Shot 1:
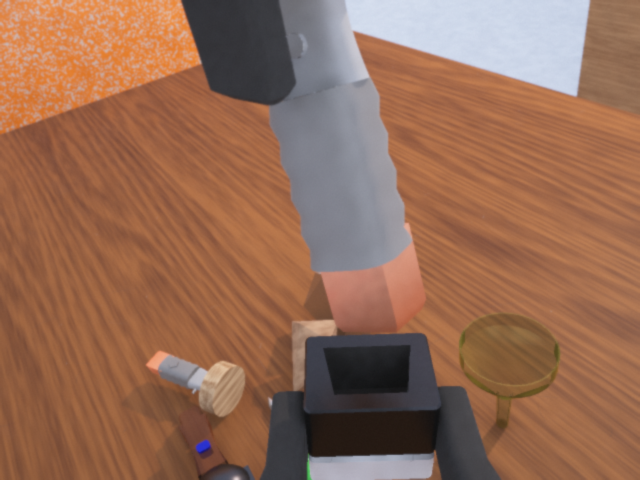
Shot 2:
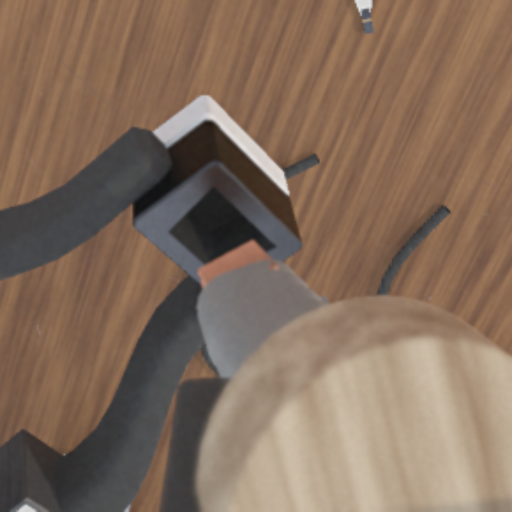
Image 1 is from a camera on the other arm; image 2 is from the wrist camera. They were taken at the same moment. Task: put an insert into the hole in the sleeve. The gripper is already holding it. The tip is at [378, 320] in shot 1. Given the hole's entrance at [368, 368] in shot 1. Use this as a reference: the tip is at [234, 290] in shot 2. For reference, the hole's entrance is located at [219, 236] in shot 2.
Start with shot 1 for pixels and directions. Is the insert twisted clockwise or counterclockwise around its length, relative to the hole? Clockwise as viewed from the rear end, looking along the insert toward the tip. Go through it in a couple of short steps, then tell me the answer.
Across its tip, its midline runs from [347, 320] to [412, 320]
Matched to the hole, that would run from [343, 328] to [414, 312]
So it's rolled about 27° clockwise
Final answer: clockwise
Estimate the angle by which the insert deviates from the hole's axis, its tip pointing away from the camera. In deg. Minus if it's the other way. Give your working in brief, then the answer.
If it were straight, the insert would be seen about 45° from end-on
It's seen about 65° from end-on
Its rear end leans 65 - 45 = 20° farther from the camera, so its tip points closer to the camera
Final answer: -20
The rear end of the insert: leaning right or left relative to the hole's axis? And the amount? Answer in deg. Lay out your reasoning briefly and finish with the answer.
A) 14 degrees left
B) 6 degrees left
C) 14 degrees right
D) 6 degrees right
Tip at [378, 320]
50 mm back along its center line: [304, 29]
If it were straight, that would be at [386, 30]
The difference has a component of 89.3 px left
At about 7.22 px/mm, that's 89.3 / 7.22 = 12.4 mm
Its rear end leans asin(12.4 / 50) = 14° that way, so its tip points right
Final answer: A
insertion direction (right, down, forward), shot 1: [0.04, 0.80, 0.59]
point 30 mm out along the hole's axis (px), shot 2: [238, 365]
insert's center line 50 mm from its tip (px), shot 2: [336, 427]
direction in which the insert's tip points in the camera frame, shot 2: [-0.26, -0.11, 0.96]
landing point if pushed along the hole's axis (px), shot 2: [226, 241]
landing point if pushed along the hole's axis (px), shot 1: [377, 368]
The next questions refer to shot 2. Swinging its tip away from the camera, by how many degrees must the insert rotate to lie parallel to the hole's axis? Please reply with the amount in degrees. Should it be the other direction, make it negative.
-22
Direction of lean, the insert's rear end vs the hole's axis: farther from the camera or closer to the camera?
closer
